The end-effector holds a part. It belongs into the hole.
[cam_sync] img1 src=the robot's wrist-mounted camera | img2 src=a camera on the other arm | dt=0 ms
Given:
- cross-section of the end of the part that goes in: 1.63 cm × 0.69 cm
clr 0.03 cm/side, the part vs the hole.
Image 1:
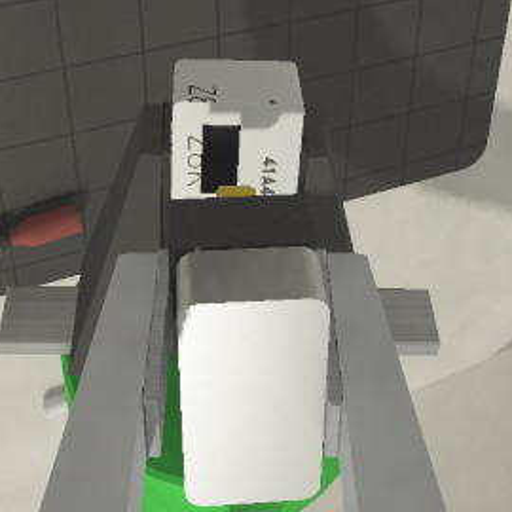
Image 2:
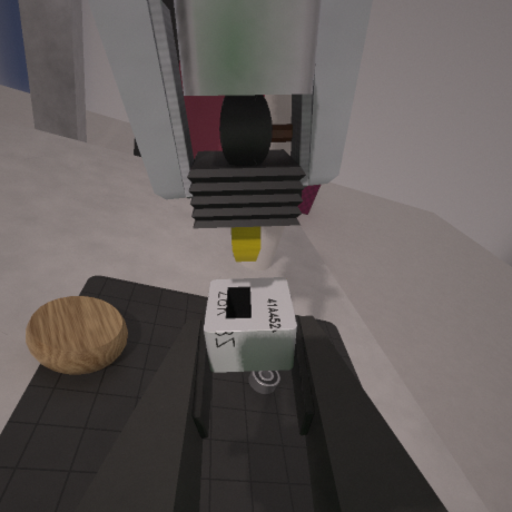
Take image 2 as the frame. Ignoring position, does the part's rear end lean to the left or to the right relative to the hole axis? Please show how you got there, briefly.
Tip at (244,251)
30 mm back along its center line: (243,115)
If it were straight, that would be at (239,115)
The difference has a component of 4.0 px to the right
At about 4.82 px/mm, that's 4.0 / 4.82 = 0.8 mm
Its rear end leans asin(0.8 / 30) = 2° that way, so its tip points to the left
Answer: Right

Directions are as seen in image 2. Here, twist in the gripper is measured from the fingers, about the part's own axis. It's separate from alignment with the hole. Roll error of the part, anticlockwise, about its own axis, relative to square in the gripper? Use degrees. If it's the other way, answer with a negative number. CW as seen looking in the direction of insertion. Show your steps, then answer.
Across its tip, its midline runs from (235,252) to (254,251)
Square in the fingers, that would run from (235,252) to (254,251)
So it's rolled about 0°
Answer: 0

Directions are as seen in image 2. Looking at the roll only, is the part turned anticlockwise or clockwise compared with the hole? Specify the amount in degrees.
Anticlockwise, 3 degrees

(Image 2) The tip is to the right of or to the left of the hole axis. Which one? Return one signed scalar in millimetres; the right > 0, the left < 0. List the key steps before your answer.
Tip at (244,251), hole at (238,301)
Gap along the axis ≈ 16.1 mm
Pushed straight in, it lands at (246,301)
Its miss has a component of 8.0 px to the right
Scale that way ≈ 3.3 px/mm
Offset = 8.0 / 3.3 = 2.4 mm
Answer: 2.4

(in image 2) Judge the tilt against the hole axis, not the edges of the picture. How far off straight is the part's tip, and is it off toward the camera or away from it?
2°, toward the camera

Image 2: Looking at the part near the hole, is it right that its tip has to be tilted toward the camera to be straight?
No
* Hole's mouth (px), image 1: (220,159)
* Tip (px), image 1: (234,212)
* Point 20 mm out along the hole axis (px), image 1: (222,226)
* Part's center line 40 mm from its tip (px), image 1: (251,386)
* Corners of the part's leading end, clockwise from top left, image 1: (220,186), (248,185), (248,238), (221,239)
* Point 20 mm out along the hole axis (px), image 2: (234,238)
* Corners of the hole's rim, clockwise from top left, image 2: (227,287), (250,286), (251,318), (225,318)
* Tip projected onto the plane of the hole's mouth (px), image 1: (232,160)
